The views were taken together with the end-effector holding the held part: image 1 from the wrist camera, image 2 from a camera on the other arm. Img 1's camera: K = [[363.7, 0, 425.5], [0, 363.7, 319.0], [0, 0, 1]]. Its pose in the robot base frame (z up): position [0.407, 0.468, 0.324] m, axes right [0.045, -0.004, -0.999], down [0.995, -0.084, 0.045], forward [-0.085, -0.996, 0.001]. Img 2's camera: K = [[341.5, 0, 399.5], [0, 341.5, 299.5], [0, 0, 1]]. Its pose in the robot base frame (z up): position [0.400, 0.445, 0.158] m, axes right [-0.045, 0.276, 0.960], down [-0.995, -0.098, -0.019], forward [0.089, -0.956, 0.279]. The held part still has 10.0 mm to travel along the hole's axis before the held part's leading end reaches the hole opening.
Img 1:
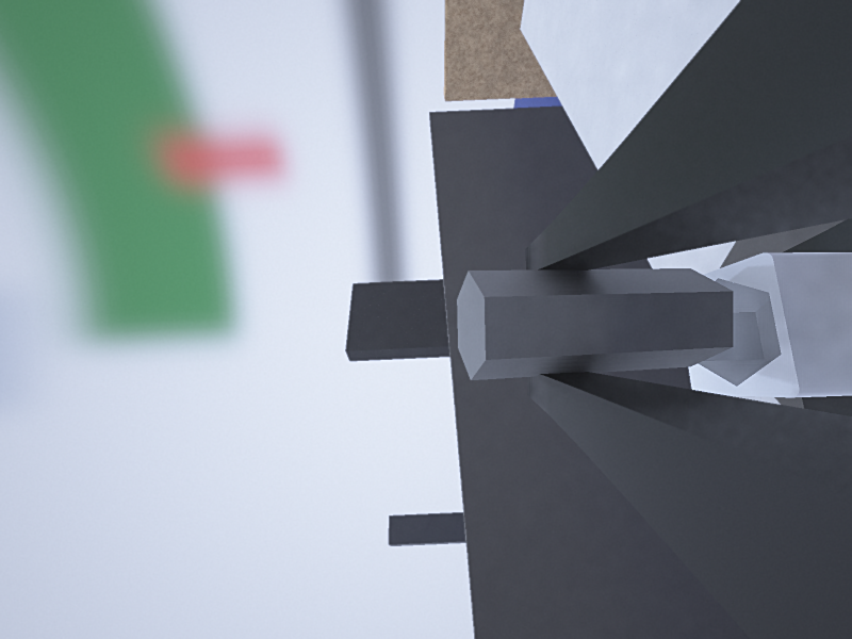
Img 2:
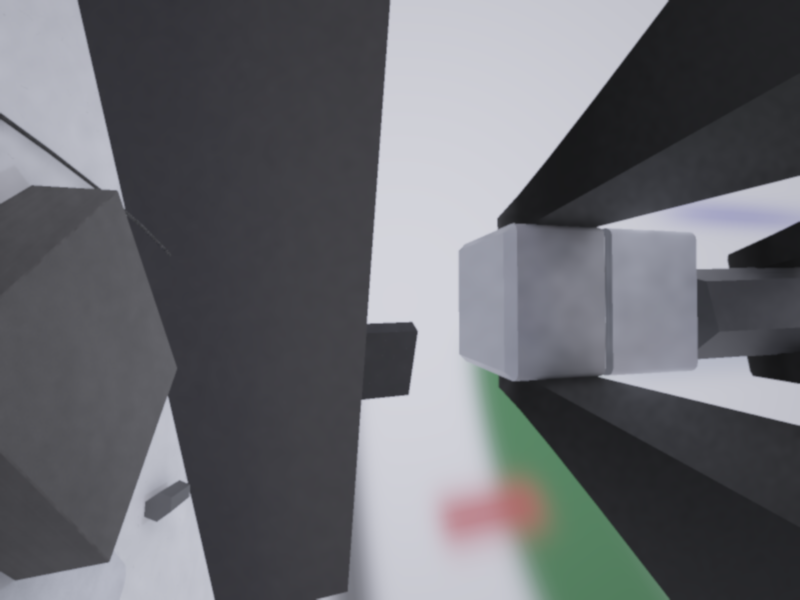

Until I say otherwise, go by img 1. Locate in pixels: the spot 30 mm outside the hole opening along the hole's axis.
[615, 333]

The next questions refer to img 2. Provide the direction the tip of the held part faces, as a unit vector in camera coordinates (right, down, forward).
[-0.99, 0.04, -0.12]

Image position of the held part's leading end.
[673, 313]

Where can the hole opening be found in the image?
[640, 301]

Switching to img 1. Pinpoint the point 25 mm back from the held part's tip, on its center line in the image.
[601, 321]

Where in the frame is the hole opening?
[727, 330]

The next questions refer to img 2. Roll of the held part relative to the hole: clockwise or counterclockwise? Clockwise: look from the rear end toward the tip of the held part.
clockwise

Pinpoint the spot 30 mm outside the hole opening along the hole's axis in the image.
[727, 301]

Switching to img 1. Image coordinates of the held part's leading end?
[690, 317]

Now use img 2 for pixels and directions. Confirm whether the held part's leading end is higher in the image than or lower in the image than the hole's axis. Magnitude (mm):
3.5 mm lower

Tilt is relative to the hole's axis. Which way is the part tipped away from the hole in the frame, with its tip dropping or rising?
dropping

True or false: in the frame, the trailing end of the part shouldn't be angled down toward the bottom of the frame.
False

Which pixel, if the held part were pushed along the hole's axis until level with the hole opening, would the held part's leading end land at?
[643, 314]

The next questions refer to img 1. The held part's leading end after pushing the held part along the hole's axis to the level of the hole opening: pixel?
[727, 317]

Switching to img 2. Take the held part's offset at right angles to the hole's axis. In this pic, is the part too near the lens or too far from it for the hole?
Too near

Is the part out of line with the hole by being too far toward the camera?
Yes

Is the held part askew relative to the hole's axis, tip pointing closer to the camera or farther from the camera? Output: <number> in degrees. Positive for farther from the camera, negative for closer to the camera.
5.1

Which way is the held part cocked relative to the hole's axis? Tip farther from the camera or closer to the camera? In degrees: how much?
5.1° farther

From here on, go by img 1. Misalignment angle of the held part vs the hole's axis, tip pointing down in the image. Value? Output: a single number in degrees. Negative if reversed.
-1.1

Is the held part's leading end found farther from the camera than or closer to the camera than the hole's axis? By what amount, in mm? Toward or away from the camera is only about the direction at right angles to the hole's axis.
0.2 mm closer
